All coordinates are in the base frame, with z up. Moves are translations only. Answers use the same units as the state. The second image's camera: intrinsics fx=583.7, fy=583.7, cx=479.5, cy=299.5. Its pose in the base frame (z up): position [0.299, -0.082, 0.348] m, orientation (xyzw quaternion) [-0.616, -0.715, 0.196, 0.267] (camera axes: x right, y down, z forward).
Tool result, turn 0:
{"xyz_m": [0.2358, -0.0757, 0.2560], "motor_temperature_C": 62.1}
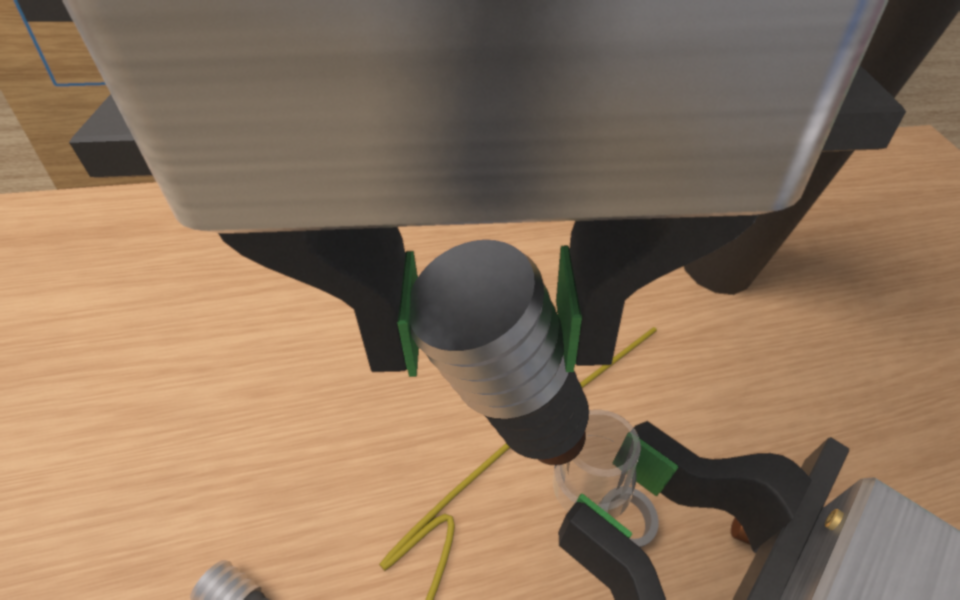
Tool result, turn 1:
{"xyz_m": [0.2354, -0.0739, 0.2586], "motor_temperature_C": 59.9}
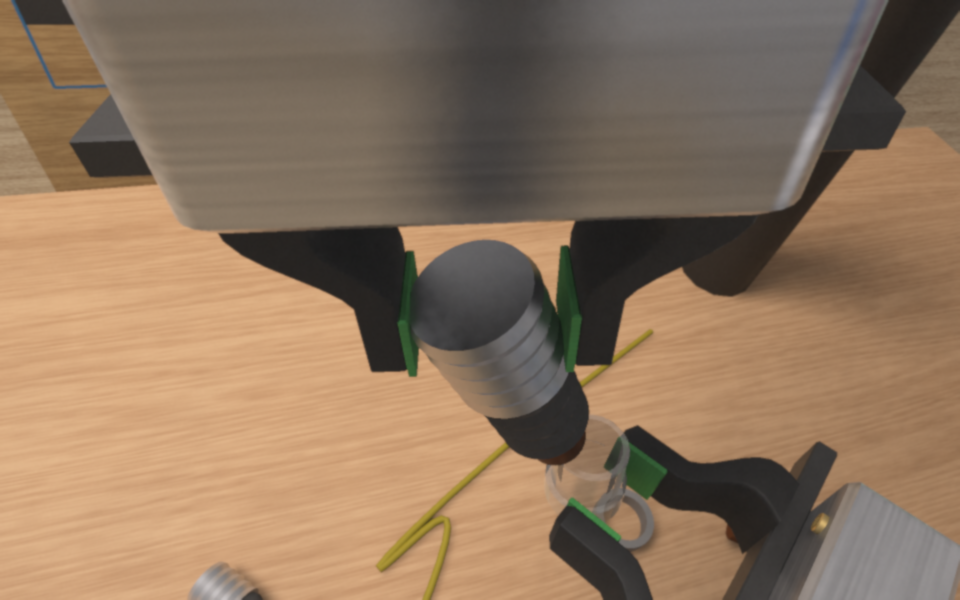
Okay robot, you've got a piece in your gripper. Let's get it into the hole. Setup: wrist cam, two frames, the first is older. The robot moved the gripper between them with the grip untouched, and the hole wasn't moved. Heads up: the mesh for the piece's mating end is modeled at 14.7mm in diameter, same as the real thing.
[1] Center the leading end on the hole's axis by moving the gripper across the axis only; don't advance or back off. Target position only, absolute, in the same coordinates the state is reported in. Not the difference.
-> [0.2339, -0.0649, 0.2601]
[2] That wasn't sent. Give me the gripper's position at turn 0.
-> [0.2358, -0.0757, 0.2560]
